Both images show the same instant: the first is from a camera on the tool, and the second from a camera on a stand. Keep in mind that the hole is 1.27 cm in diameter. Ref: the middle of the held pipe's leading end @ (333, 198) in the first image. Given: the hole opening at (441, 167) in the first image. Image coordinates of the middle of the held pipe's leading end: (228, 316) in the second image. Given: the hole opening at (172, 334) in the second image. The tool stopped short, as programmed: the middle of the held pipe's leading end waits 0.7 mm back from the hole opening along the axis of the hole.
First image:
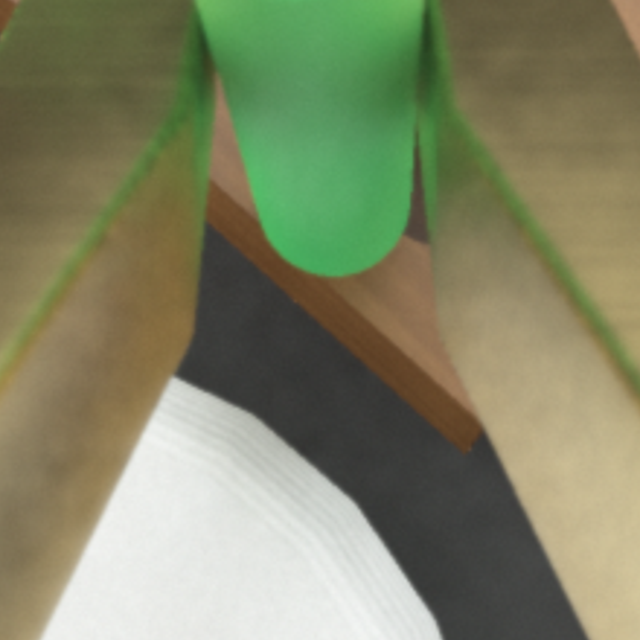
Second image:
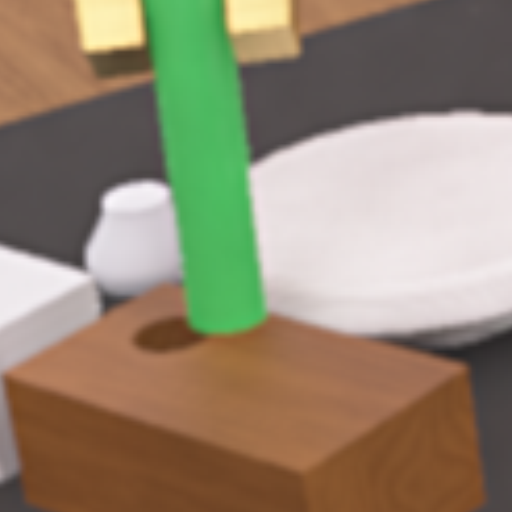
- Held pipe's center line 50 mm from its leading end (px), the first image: (316, 35)
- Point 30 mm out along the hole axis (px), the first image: (465, 67)
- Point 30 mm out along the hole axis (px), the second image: (140, 156)
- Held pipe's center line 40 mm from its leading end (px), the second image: (195, 73)
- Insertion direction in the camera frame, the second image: [0.15, 0.91, 0.38]
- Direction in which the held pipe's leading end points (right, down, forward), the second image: [0.12, 0.92, 0.36]
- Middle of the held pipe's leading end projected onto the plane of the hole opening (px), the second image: (229, 320)
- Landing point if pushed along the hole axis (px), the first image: (333, 200)
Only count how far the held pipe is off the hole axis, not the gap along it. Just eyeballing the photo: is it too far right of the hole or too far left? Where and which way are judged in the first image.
It's too far left.
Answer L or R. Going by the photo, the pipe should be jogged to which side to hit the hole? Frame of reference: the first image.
R
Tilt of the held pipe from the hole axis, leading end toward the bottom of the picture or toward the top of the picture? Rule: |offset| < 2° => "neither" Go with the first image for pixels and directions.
neither
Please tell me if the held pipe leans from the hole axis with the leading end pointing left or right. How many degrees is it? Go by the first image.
Right, 2°
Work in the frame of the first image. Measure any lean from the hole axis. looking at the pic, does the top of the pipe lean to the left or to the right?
left
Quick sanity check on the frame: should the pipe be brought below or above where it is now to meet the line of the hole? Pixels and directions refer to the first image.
Above
